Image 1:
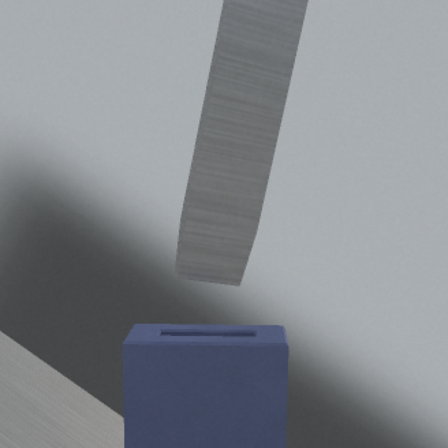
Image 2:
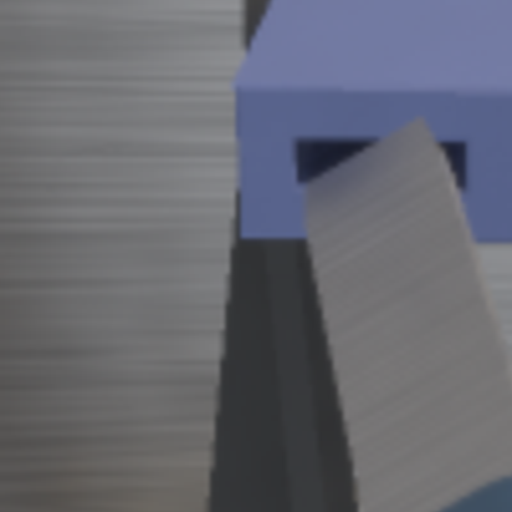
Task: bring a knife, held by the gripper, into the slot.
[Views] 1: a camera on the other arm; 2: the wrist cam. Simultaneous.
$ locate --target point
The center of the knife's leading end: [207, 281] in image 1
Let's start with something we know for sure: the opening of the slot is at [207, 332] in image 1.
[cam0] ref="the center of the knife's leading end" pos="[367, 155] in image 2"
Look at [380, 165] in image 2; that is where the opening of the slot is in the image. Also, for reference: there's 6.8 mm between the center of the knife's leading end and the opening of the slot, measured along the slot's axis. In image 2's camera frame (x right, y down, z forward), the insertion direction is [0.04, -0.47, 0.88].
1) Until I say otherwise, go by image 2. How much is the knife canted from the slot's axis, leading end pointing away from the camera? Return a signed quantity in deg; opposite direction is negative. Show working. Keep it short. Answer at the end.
Leading end at [367, 155]
50 mm back along its center line: [434, 413]
If it were straight, that would be at [275, 421]
The difference has a component of 51.8 px nearer to the camera
At about 14.15 px/mm, that's 51.8 / 14.15 = 3.7 mm
Its rear end leans asin(3.7 / 50) = 4° that way, so its leading end points further from the camera
=> +4
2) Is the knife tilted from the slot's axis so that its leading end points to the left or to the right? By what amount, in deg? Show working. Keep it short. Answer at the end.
Leading end at [367, 155]
50 mm back along its center line: [434, 413]
If it were straight, that would be at [275, 421]
The difference has a component of 147.6 px to the right
At about 15.84 px/mm, that's 147.6 / 15.84 = 9.3 mm
Its rear end leans asin(9.3 / 50) = 11° that way, so its leading end points to the left
=> Left, 11 degrees
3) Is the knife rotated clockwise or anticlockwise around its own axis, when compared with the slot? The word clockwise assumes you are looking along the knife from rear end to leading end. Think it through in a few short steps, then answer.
Across its leading end, its midline runs from [309, 189] to [424, 121]
Matched to the slot, that would run from [299, 158] to [434, 152]
So it's rolled about 29° anticlockwise
=> Anticlockwise
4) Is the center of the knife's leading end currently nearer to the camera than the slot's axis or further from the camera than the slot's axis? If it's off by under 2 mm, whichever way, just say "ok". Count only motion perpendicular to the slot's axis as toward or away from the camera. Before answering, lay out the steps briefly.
Image 2: leading end at [367, 155], slot at [380, 165]
Image 1: leading end at [207, 281], slot at [207, 332]
Let g be the gap along the axis, d the offset away from image 2's camera, and s the offset to the right in image 2
s ≈ -1.2 mm
In image 2 it looks -0.4 mm out along the axis: 0.36 g + 0.93 d + 0.01 s = -0.4
In image 1 it looks 7.3 mm out along the axis: 0.98 g - 0.19 d - 0.07 s = 7.3
Solving: g = 6.8 mm, d = -3.0 mm
=> Nearer
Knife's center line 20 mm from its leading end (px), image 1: [237, 138]
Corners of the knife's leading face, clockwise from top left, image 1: [174, 276], [236, 284], [239, 286], [177, 278]
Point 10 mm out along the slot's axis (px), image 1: [207, 261]
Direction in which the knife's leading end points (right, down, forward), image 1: [-0.20, 0.94, 0.28]
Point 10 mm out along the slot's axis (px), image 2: [365, 210]
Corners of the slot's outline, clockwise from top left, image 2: [293, 139], [464, 143], [465, 190], [296, 186]
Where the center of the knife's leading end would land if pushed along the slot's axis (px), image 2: [377, 125]
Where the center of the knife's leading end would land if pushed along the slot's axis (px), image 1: [207, 328]
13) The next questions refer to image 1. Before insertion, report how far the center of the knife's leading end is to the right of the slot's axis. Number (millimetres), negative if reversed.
0.0
